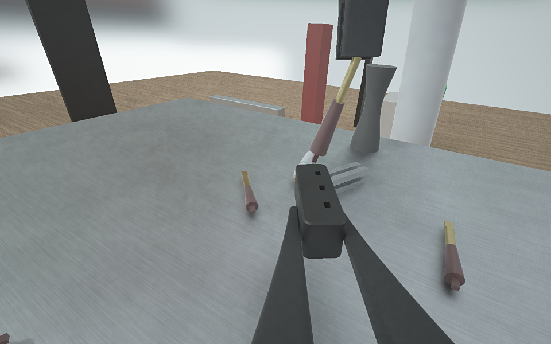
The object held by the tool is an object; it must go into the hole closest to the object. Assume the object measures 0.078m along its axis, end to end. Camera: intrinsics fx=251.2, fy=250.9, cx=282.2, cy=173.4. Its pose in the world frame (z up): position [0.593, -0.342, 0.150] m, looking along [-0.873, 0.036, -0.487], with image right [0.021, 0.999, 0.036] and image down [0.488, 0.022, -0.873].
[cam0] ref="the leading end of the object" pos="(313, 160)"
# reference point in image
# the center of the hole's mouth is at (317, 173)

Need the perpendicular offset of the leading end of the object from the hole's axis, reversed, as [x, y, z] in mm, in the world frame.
[4.2, 2.8, 0.1]
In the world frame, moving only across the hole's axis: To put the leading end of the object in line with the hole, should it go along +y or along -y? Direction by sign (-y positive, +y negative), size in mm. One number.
-2.8
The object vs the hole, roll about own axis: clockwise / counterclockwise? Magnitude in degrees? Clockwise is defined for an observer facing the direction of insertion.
Can't tell exactly from this view: probably between 27° clockwise and 42° counterclockwise. I'd look again from closer, or from another side.
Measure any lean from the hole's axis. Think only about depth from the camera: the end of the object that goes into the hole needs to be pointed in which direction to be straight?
Toward the camera
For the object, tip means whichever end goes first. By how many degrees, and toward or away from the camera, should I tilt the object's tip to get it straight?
3 degrees, toward the camera.
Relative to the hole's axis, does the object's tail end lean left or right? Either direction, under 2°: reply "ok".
right
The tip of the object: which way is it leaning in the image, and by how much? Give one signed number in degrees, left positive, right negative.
16°
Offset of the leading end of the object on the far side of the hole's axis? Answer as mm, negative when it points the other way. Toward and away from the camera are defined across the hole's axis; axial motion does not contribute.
3.7
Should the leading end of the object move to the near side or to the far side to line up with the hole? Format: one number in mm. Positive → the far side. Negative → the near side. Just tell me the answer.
-3.7
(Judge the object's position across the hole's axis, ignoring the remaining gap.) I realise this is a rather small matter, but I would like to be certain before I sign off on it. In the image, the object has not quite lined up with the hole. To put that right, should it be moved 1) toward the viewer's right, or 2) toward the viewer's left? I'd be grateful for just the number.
1
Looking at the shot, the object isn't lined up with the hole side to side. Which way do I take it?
Right
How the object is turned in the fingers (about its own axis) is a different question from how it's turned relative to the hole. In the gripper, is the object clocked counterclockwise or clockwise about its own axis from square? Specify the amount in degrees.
Hard to tell from this view: probably between 24° clockwise and 45° counterclockwise. I'd look again from closer, or from another side.
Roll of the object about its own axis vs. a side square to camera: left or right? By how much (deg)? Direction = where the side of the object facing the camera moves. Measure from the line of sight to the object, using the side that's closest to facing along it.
Can't tell exactly from this view: somewhere between 37° left and 33° right. A closer look or another angle would help.
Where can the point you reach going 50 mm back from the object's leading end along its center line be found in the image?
(344, 88)
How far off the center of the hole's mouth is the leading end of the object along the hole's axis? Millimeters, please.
7.4 mm
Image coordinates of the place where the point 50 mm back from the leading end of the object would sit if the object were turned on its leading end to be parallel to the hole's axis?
(319, 83)
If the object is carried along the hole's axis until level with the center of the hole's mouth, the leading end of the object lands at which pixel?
(313, 170)
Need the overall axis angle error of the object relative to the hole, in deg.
17°
